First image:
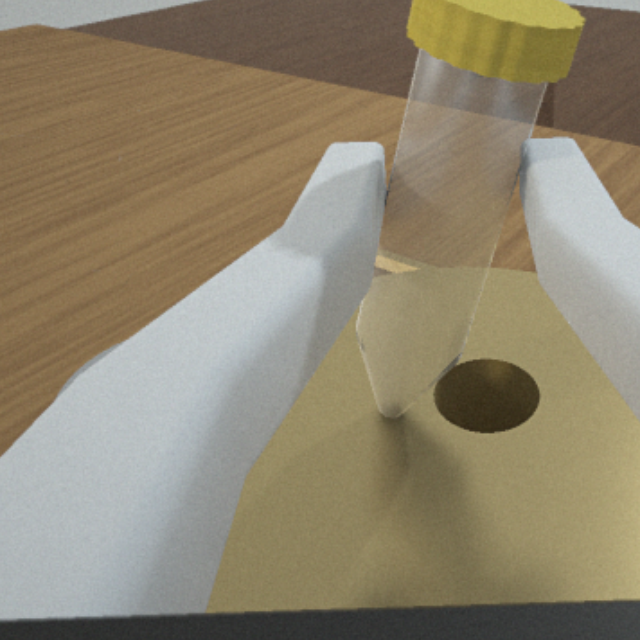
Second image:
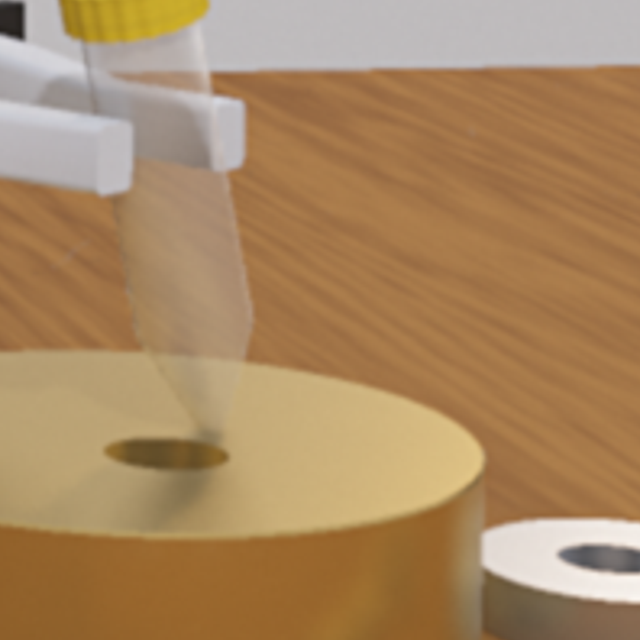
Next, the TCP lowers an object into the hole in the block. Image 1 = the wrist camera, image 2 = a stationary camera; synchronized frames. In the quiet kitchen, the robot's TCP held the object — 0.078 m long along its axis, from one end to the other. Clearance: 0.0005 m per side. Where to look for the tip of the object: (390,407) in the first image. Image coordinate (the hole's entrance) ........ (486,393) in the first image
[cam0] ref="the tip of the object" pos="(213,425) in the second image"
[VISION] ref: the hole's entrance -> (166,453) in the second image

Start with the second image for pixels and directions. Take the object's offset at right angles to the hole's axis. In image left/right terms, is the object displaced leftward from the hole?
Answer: No

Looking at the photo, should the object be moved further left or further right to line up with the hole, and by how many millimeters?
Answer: Further left, 7.3 mm

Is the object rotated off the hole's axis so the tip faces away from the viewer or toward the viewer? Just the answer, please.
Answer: Away

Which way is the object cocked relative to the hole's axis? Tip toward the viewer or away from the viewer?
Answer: Away

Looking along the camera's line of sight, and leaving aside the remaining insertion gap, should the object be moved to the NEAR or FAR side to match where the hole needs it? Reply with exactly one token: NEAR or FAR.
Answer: NEAR

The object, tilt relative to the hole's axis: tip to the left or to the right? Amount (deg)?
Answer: Right, 11 deg

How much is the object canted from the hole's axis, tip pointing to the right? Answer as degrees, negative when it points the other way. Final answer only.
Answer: 11

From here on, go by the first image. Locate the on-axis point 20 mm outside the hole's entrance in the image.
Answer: (486,304)

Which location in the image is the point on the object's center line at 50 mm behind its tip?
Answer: (454,173)

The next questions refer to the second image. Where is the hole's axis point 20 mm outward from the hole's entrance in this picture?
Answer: (169,330)

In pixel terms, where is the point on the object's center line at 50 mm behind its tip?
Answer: (159,139)

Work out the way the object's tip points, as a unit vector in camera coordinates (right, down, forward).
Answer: [0.20, 0.96, 0.19]

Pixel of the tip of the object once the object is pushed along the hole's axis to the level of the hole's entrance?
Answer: (212,429)

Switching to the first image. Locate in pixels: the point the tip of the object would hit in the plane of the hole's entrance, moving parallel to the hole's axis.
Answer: (391,410)

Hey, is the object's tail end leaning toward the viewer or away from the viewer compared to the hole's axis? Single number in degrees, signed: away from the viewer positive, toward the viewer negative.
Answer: -4

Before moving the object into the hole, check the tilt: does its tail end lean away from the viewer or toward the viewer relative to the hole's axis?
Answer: Toward
